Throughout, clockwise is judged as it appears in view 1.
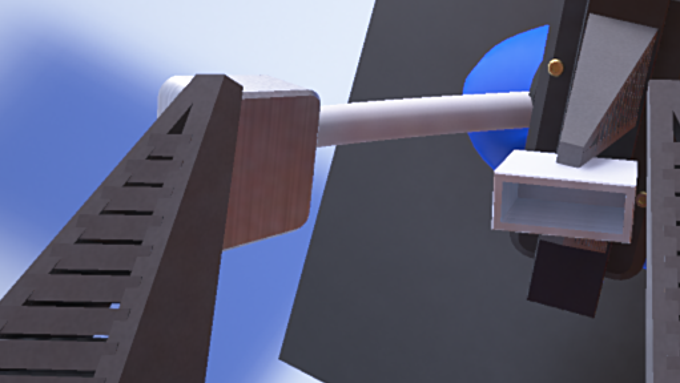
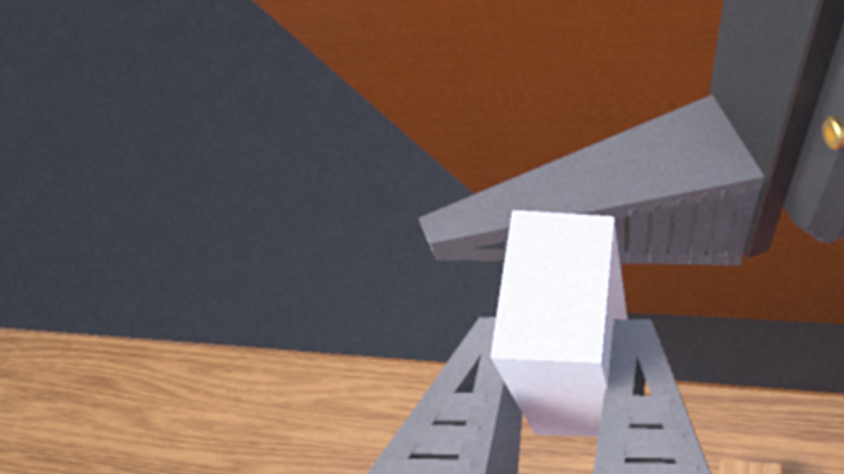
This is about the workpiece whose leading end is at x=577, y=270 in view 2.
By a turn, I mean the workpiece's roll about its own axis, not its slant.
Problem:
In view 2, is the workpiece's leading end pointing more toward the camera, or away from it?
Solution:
Away
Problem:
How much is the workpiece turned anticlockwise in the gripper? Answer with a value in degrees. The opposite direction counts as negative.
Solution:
7.8
